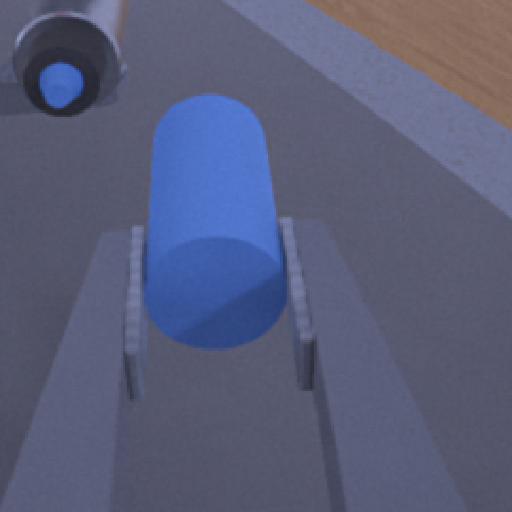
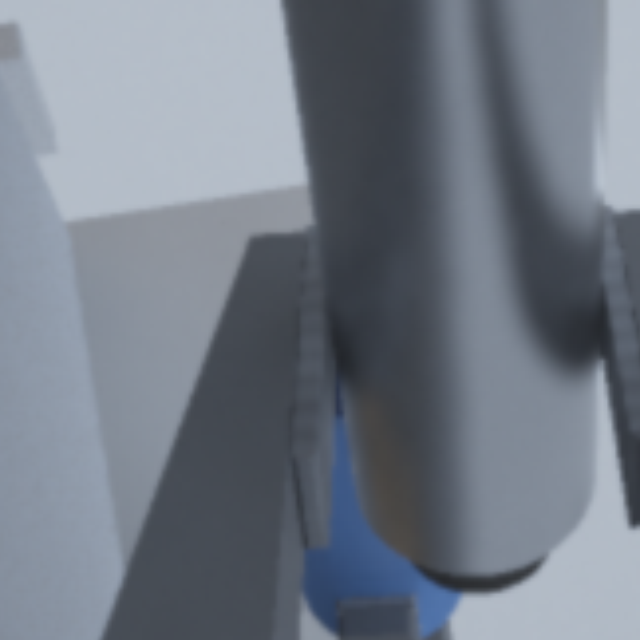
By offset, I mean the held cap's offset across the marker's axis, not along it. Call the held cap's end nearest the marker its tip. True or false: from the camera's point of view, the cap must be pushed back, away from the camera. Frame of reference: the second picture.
False

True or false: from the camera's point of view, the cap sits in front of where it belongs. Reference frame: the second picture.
False

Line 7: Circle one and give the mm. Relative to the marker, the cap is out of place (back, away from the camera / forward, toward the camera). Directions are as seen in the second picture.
Back, away from the camera, 25.5 mm

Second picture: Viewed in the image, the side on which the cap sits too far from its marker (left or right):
Left

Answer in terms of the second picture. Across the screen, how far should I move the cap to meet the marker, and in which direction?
9.6 mm to the right
